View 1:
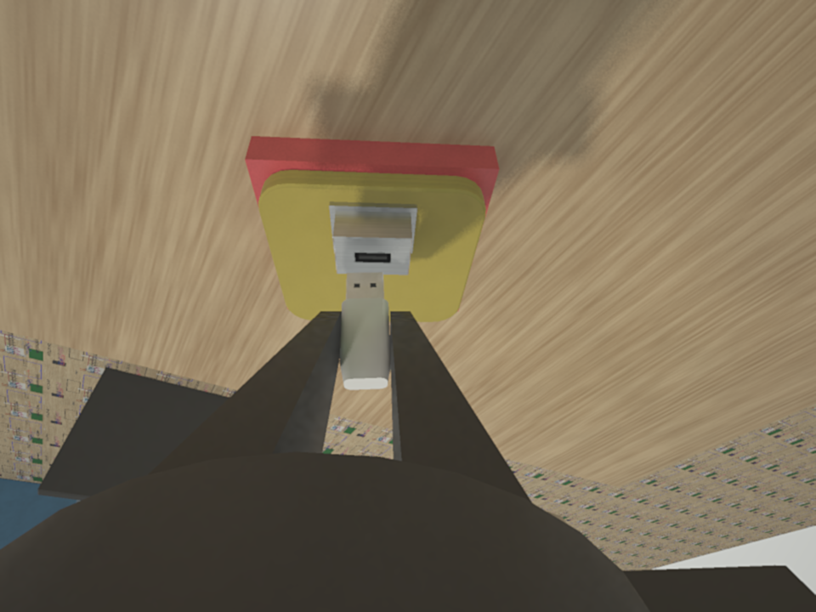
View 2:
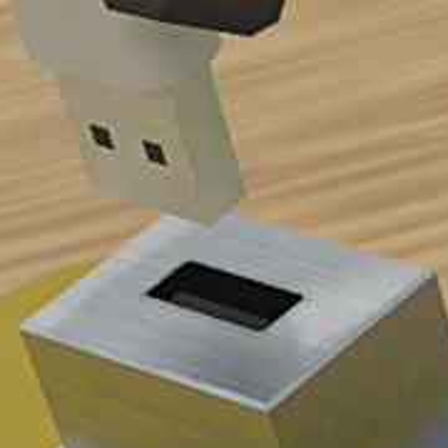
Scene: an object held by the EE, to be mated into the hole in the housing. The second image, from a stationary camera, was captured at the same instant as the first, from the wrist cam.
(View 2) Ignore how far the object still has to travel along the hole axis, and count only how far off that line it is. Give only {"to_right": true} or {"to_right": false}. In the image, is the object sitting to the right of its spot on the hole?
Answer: {"to_right": false}
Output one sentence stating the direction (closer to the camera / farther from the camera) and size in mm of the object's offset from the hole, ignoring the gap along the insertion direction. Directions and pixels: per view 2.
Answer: The object is 1.9 mm farther from the camera.
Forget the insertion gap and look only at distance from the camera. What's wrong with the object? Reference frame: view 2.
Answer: Too far from the camera.
